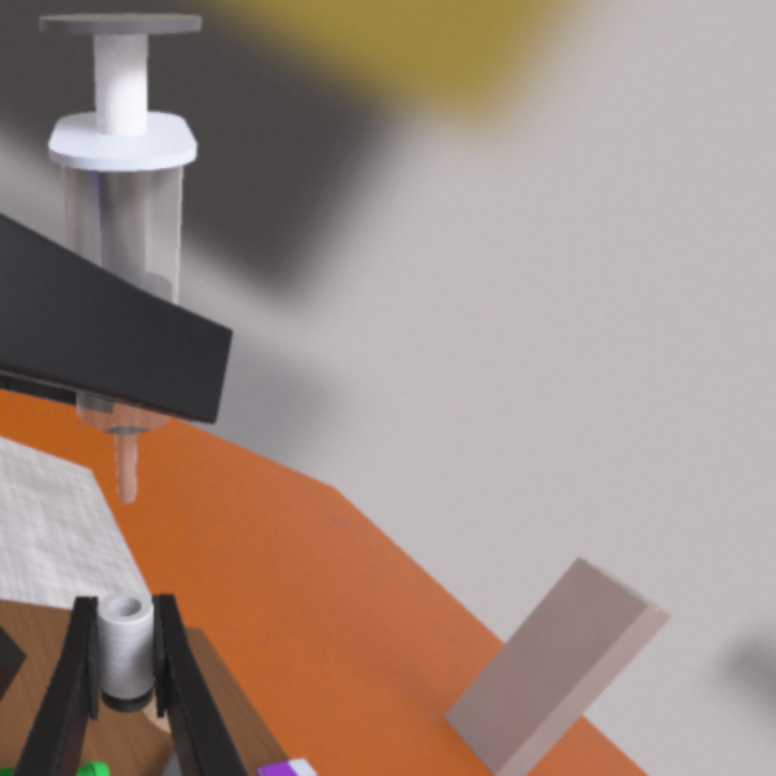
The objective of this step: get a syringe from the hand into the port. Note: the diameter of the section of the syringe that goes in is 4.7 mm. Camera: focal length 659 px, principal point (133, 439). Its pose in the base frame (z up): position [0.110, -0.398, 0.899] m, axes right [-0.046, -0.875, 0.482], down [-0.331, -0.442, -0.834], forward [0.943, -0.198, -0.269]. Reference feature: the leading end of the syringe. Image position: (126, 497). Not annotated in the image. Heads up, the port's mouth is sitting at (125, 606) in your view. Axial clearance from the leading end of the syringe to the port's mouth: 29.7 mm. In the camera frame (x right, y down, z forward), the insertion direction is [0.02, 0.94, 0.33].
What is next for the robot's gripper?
Tilt the syringe's rear end 15.5° away from the camera, pivoting on its leading end. Shift the syringe 2.9 mm away from the camera. Then guide it straight in.
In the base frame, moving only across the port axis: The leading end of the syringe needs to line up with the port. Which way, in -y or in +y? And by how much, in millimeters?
0.7 mm +y
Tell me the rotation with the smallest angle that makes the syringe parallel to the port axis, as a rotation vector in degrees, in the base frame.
[0, 13, -8]
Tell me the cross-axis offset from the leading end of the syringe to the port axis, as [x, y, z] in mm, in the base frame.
[2.9, 0.7, -0.4]
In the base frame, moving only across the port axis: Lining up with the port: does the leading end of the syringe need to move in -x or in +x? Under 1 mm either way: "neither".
+x
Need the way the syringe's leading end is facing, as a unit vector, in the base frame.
[0.27, -0.48, -0.84]
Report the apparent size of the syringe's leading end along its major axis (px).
17
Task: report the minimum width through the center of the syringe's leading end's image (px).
11
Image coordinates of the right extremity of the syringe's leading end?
(135, 497)
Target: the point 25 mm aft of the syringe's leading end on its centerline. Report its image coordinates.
(125, 400)
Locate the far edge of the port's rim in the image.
(124, 596)
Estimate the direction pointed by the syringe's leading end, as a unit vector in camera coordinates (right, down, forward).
[0.00, 0.82, 0.57]
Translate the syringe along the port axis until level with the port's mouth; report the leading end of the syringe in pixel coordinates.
(129, 613)
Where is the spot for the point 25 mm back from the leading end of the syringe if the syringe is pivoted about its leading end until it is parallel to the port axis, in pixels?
(124, 387)
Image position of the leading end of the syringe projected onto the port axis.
(122, 492)
